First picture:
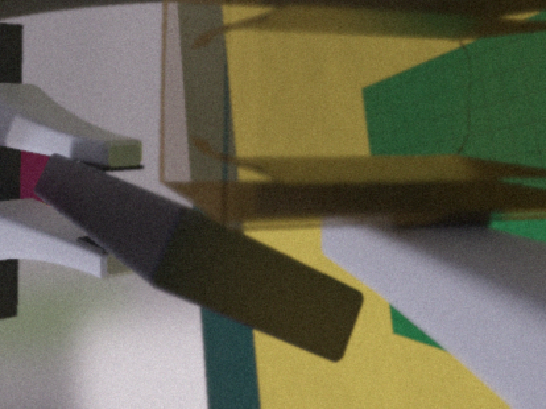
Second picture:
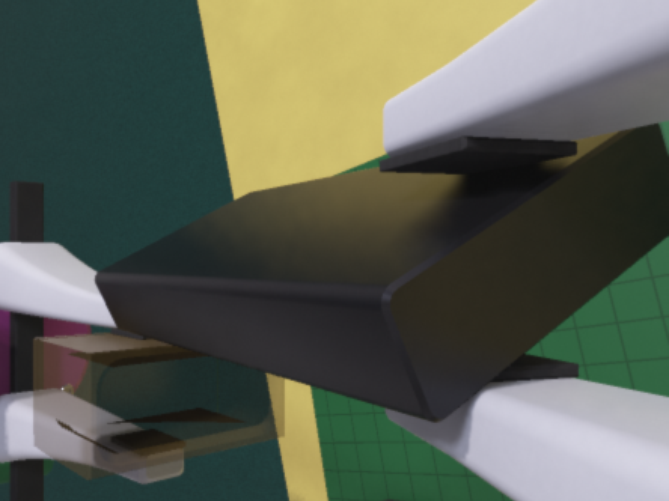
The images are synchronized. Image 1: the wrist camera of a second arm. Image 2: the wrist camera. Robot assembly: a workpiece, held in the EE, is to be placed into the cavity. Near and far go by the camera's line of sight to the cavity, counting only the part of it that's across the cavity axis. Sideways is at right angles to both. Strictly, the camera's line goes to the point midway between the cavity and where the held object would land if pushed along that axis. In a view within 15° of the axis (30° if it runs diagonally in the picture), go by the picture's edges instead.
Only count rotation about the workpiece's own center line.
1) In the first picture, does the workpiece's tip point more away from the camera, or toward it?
toward
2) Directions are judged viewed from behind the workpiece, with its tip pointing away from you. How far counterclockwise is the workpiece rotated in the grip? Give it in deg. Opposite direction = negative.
26
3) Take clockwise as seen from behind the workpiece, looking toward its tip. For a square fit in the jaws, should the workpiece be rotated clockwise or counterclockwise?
clockwise
